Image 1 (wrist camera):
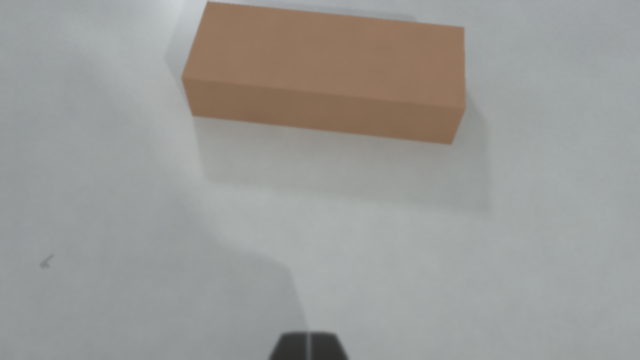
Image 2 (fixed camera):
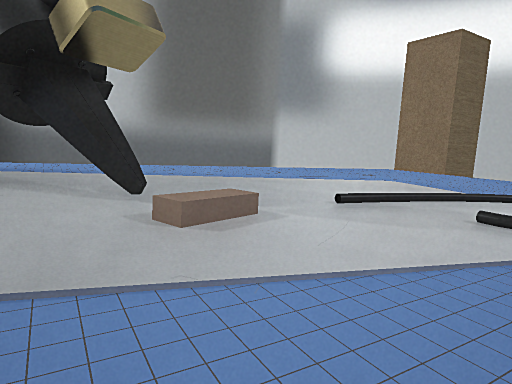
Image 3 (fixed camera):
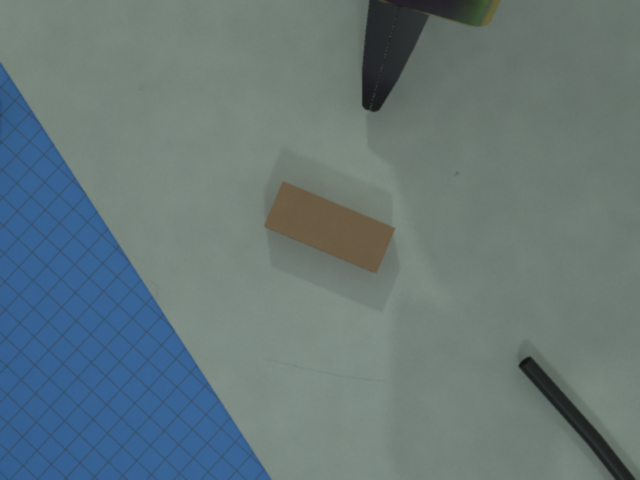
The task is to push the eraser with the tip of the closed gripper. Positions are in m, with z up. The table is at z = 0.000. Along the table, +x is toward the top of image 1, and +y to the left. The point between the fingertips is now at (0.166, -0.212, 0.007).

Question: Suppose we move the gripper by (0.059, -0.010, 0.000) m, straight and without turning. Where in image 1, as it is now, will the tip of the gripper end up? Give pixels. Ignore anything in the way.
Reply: (360, 48)

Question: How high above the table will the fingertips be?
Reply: 0.007 m

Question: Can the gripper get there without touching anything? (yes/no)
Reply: no
